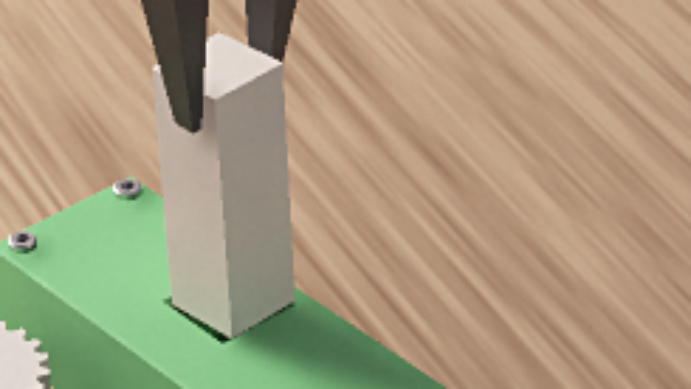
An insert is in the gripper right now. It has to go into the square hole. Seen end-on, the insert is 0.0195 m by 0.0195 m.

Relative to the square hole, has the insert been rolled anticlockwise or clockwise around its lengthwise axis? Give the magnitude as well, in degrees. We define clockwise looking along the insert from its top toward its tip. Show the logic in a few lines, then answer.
Across its tip, its midline runs from x=201, y=321 to x=264, y=283
Matched to the square hole, that would run from x=200, y=320 to x=266, y=284
So it's rolled about 3° anticlockwise
So: Anticlockwise, 3 degrees
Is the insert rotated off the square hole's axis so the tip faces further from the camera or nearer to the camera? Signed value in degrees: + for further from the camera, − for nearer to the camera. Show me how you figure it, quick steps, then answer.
Tip at x=233, y=302
50 mm back along its center line: x=220, y=110
If it were straight, that would be at x=226, y=114
The difference has a component of 4.4 px further from the camera
At about 2.6 px/mm, that's 4.4 / 2.6 = 1.7 mm
Its top leans asin(1.7 / 50) = 2° that way, so its tip points nearer to the camera
So: -2
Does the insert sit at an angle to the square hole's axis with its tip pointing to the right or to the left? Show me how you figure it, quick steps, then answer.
Tip at x=233, y=302
50 mm back along its center line: x=220, y=110
If it were straight, that would be at x=226, y=114
The difference has a component of 6.6 px to the left
At about 4.71 px/mm, that's 6.6 / 4.71 = 1.4 mm
Its top leans asin(1.4 / 50) = 2° that way, so its tip points to the right
So: Right
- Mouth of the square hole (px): x=228, y=302
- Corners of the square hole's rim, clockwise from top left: x=161, y=301, x=234, y=263, x=295, y=304, x=222, y=344
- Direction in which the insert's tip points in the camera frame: [0.07, 0.79, 0.61]
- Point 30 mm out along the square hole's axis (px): x=224, y=192
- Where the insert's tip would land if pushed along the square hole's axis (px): x=233, y=304
